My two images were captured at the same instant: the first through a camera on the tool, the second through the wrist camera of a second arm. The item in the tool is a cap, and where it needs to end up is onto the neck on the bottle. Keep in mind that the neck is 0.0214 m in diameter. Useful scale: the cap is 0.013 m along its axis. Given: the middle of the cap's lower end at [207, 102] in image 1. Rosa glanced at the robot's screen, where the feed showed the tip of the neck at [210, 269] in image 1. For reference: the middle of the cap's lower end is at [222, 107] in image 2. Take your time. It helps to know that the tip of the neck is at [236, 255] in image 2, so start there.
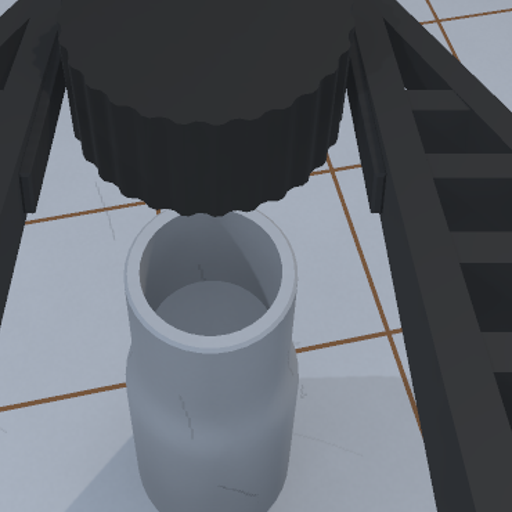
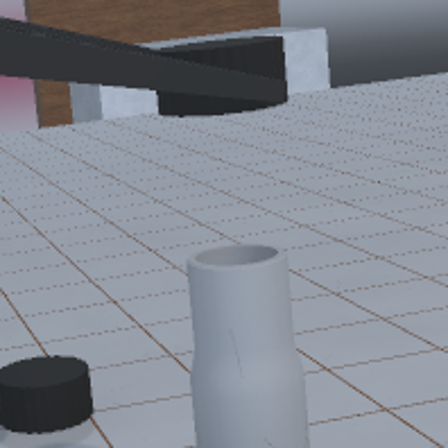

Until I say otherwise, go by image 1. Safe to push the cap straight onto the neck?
Yes. It's lined up and straight, so slide it straight on.
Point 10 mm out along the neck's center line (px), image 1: [210, 223]
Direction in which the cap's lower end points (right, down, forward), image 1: [0.00, 0.70, 0.71]
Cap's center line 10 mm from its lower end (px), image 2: [218, 59]
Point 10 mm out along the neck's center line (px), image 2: [232, 209]
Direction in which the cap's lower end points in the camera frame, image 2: [0.12, 0.98, 0.18]
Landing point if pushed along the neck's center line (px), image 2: [235, 255]
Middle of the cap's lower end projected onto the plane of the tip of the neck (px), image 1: [209, 270]
